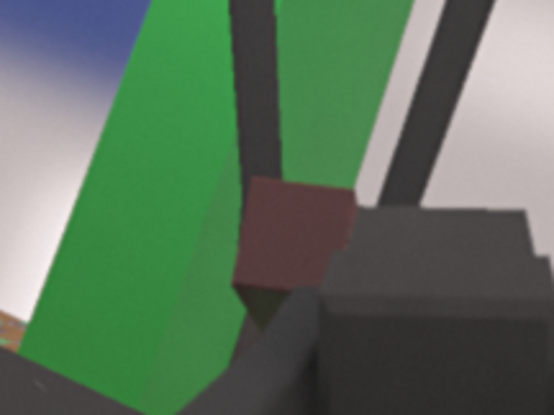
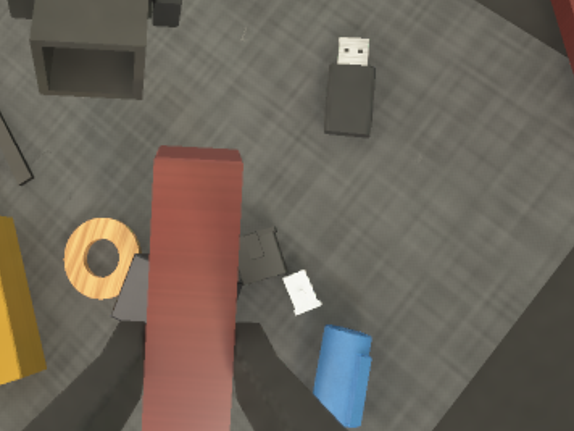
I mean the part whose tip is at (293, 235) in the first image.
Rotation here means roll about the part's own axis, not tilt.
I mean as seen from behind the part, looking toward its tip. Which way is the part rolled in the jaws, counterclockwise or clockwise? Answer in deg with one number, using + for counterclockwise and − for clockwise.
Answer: 1
